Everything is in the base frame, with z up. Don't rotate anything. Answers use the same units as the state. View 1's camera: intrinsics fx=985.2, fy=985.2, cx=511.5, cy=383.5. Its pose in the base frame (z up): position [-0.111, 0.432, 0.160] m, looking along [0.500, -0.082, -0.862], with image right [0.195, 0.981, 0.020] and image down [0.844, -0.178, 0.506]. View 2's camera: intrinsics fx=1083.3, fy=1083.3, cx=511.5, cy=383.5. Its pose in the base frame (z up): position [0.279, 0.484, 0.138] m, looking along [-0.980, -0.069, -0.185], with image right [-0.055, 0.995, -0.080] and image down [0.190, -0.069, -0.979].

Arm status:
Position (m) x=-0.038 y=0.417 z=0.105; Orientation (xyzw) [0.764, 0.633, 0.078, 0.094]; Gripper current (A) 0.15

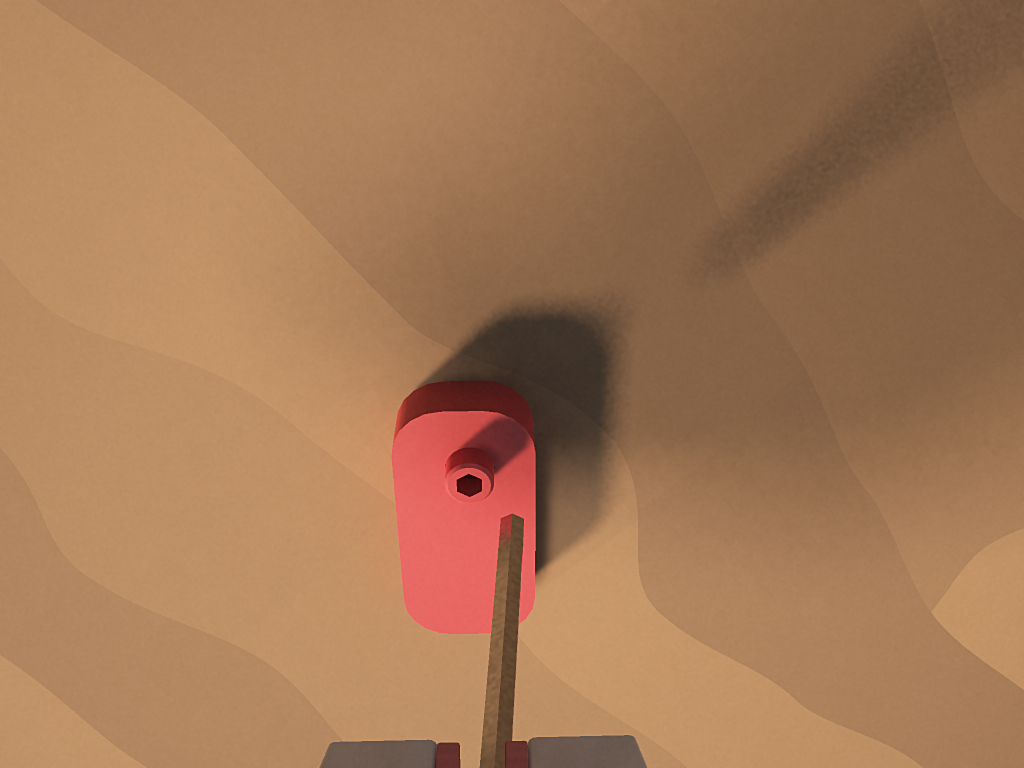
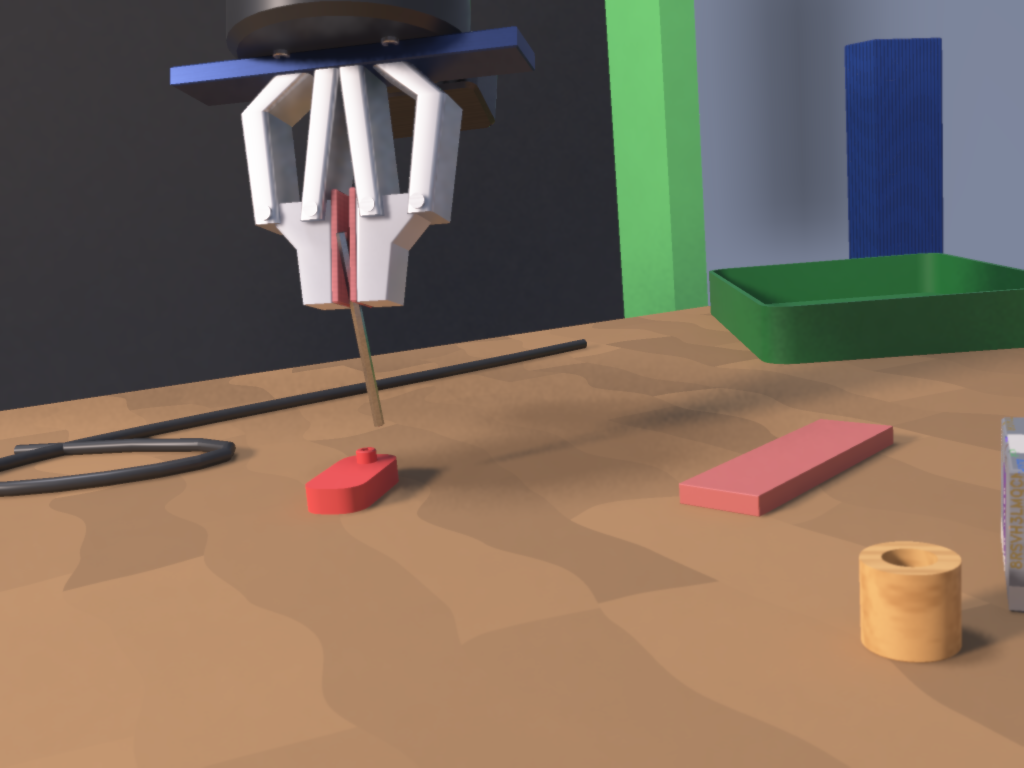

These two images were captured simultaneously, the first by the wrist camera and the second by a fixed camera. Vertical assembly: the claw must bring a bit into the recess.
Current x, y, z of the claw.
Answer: x=-0.038 y=0.417 z=0.105
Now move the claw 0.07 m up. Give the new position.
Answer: x=-0.038 y=0.417 z=0.175
